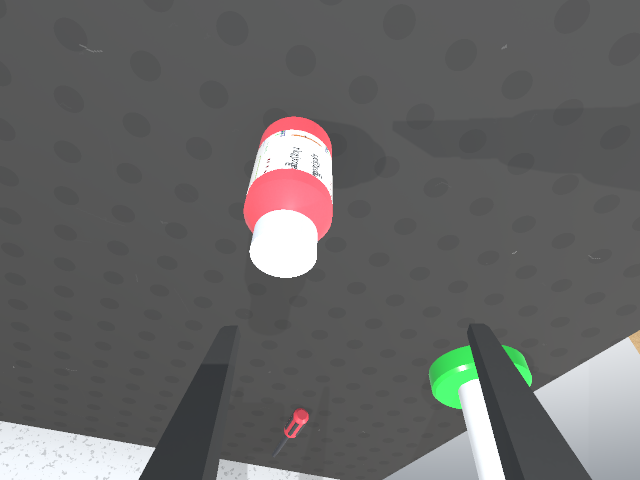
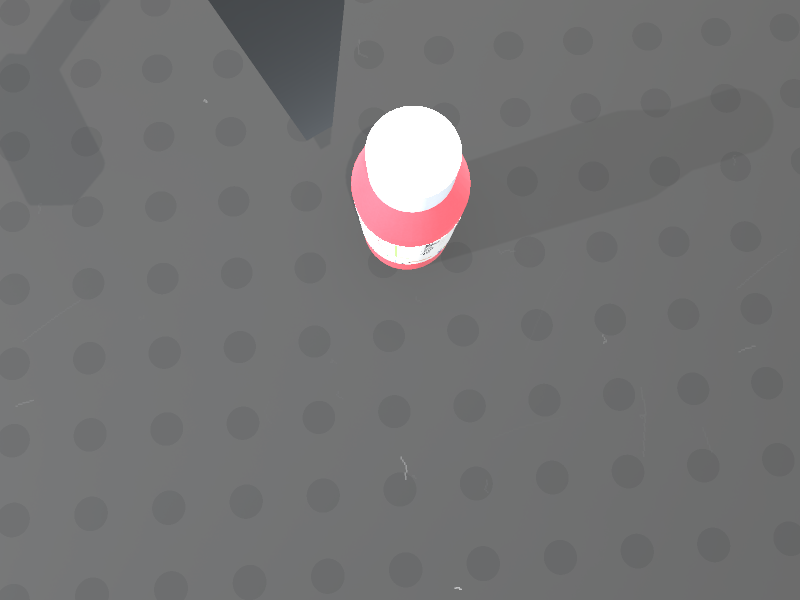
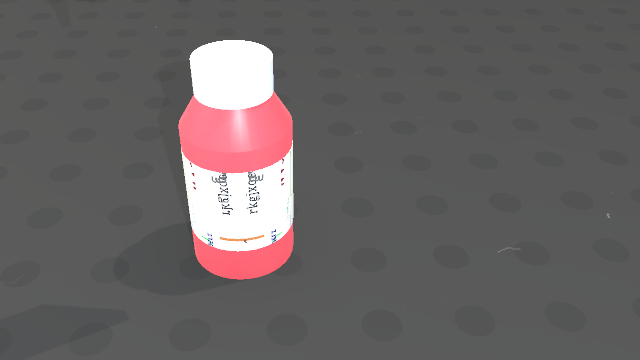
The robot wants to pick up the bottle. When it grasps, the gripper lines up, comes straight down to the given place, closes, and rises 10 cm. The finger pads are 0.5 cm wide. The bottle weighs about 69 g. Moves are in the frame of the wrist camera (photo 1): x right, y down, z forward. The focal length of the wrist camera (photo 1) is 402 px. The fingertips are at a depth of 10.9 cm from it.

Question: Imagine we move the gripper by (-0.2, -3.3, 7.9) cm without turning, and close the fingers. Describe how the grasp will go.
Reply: A finger hits the bottle on the way in.

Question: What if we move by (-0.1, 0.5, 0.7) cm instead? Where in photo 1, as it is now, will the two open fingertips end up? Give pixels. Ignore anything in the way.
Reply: (240, 341) and (455, 340)

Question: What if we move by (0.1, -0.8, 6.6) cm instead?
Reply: (272, 278) and (415, 276)

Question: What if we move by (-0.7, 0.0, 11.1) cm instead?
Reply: (266, 284) and (380, 283)
